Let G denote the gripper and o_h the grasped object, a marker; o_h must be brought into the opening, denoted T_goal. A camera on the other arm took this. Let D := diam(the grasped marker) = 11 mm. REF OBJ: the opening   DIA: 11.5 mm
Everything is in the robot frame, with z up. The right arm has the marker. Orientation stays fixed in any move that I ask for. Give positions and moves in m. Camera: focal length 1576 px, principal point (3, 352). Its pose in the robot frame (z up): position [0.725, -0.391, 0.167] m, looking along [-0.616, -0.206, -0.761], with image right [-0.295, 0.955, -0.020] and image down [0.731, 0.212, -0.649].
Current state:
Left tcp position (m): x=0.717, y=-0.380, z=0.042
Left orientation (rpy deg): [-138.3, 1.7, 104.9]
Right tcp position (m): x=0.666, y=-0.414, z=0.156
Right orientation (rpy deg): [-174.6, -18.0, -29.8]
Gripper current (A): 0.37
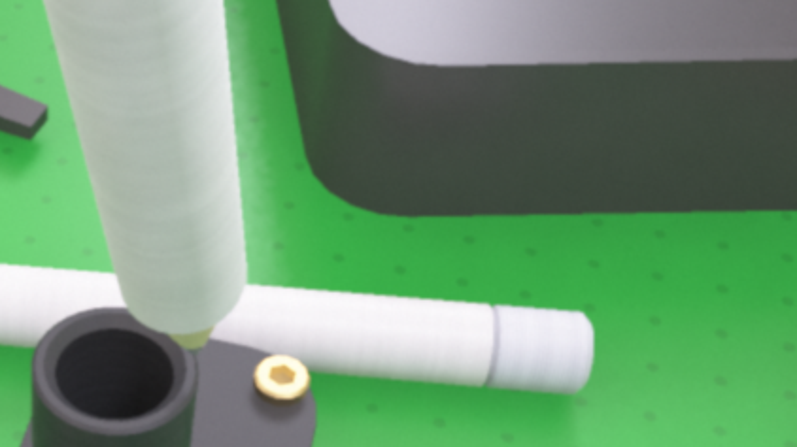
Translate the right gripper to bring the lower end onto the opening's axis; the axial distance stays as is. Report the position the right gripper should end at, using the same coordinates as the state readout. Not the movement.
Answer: x=0.668, y=-0.421, z=0.156
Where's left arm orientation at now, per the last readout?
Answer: [-138.3, 1.7, 104.9]
